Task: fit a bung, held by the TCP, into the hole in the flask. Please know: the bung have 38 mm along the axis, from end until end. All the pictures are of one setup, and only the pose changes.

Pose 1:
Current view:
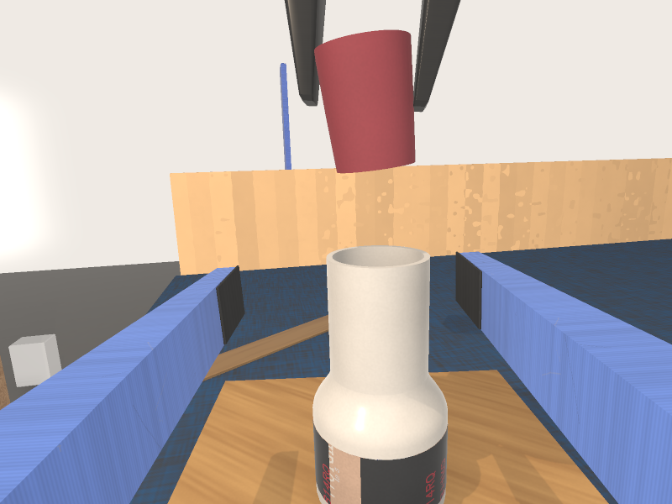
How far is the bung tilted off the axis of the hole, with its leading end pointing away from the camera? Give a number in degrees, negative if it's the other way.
4.3
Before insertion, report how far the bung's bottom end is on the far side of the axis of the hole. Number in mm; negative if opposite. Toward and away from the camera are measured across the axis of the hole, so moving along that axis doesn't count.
13.6
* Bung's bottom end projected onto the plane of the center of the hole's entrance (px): [376, 246]

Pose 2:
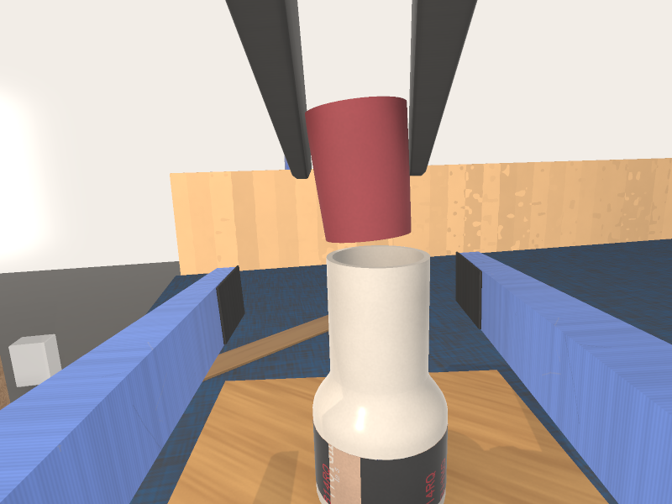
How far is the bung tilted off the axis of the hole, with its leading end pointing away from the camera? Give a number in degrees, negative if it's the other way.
-2.7
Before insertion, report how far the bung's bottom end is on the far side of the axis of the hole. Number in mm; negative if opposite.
-1.7
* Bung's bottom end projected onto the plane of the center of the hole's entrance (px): [368, 256]

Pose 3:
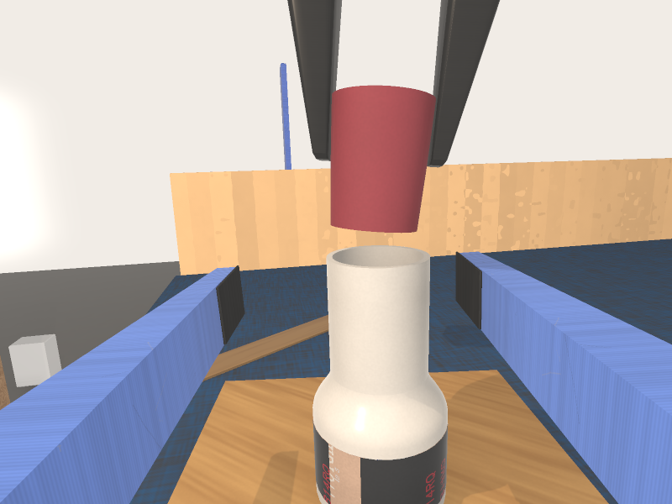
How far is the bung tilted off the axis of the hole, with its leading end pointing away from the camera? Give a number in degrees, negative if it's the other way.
-3.4
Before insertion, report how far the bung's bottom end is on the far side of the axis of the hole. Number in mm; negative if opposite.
-2.3
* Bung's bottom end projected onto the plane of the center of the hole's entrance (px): [373, 257]

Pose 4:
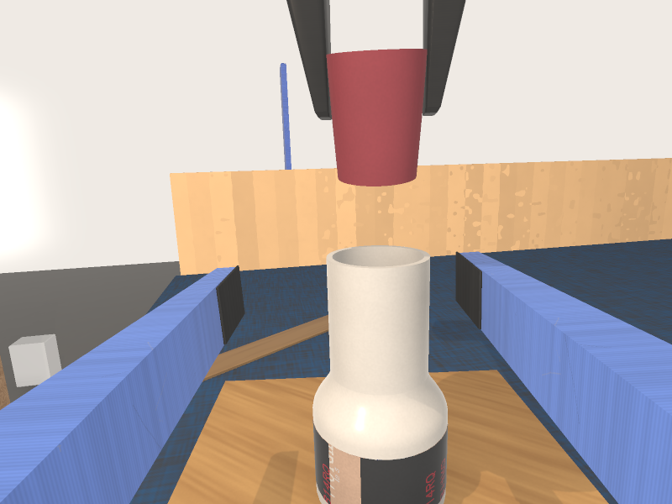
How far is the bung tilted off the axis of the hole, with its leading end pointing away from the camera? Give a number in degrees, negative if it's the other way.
11.6
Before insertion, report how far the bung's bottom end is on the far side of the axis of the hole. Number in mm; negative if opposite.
14.2
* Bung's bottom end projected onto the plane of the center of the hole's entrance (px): [377, 246]

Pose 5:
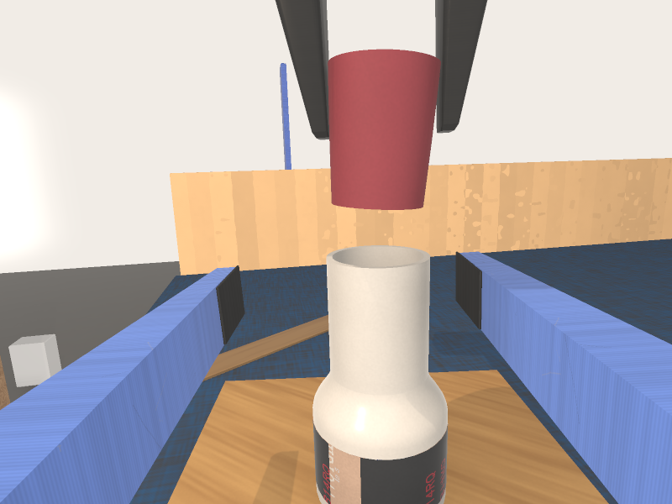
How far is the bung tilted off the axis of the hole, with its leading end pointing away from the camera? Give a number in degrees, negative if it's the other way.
0.2
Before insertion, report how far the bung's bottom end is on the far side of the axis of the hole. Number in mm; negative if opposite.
-7.4
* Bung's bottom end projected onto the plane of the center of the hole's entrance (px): [377, 260]

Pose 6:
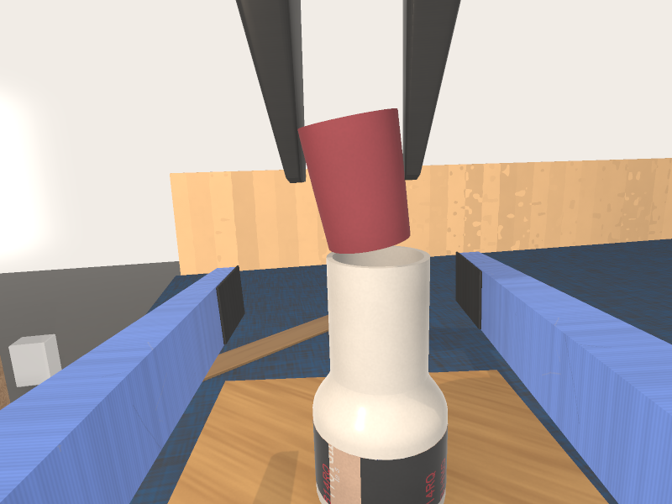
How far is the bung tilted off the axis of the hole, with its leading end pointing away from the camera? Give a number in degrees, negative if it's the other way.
3.3
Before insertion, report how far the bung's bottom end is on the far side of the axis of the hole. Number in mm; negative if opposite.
2.5
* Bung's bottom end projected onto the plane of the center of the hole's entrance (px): [369, 253]

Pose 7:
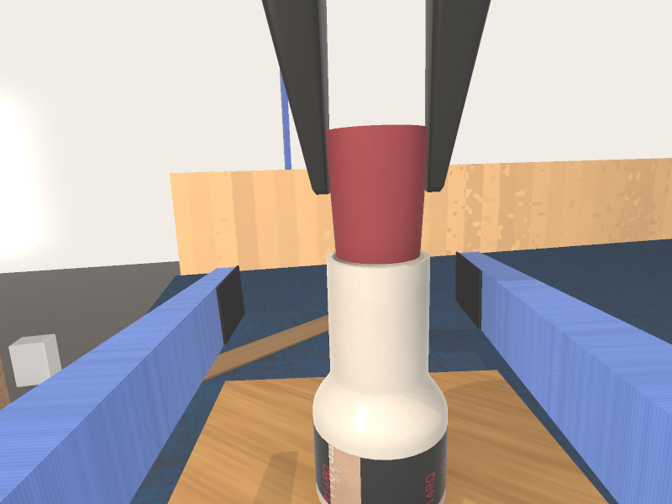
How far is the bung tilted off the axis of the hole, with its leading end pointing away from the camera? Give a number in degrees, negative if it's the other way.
0.0
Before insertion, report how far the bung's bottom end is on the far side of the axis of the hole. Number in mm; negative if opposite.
0.0
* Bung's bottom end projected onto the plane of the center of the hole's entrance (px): [377, 255]

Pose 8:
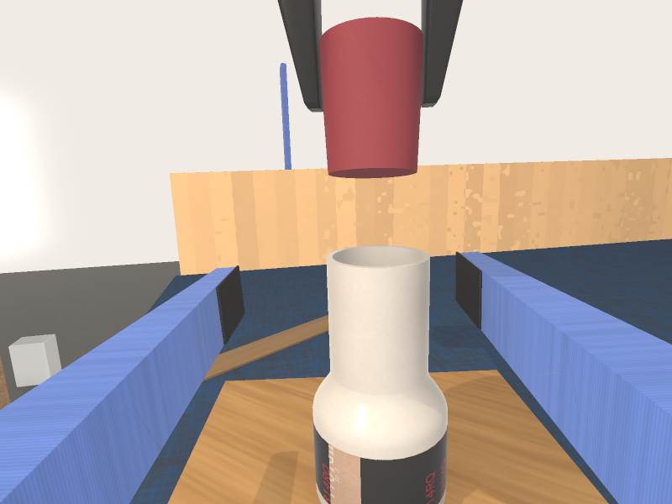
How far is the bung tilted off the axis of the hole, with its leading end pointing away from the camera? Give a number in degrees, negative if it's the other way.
-7.7
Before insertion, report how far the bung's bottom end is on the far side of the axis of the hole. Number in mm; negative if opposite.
-2.0
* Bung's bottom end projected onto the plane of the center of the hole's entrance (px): [373, 256]
